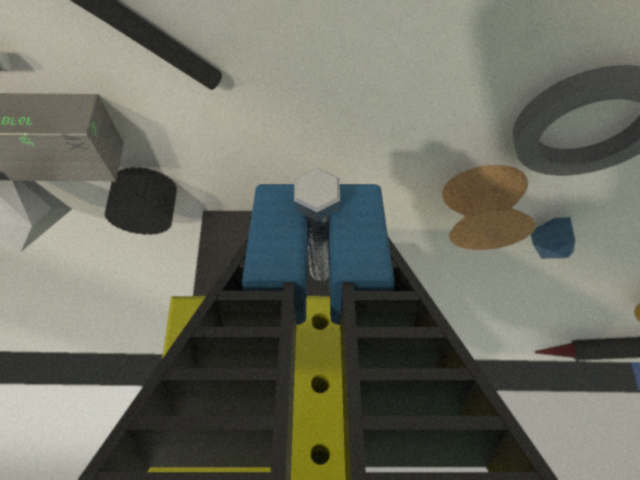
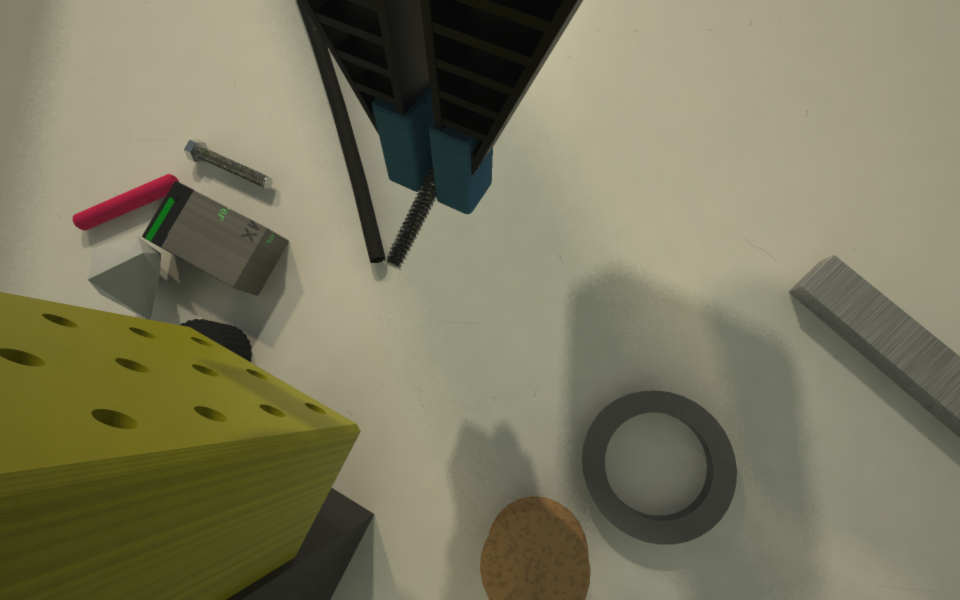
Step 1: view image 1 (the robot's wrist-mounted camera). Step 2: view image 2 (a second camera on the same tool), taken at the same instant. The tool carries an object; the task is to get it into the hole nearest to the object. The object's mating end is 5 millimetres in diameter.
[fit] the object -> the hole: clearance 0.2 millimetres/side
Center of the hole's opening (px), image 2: [315, 408]
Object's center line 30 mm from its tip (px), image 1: [318, 209]
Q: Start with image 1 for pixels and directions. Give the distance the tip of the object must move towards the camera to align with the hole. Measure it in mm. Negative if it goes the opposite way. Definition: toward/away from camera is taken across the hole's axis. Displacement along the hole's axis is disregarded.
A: 0
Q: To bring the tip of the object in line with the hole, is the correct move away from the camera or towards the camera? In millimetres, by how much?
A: 0 mm
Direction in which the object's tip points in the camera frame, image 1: [0.02, 0.44, 0.90]
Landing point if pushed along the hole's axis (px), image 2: [315, 408]
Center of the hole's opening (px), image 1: [320, 321]
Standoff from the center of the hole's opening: 38 mm
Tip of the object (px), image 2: [391, 266]
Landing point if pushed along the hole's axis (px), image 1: [320, 321]
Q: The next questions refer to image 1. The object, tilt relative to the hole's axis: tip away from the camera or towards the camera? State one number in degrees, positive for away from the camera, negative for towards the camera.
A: 1
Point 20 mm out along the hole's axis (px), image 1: [320, 298]
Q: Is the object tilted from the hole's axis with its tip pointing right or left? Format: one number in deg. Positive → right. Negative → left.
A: 1
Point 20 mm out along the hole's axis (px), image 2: [356, 332]
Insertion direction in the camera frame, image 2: [-0.45, 0.89, -0.10]
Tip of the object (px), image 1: [320, 271]
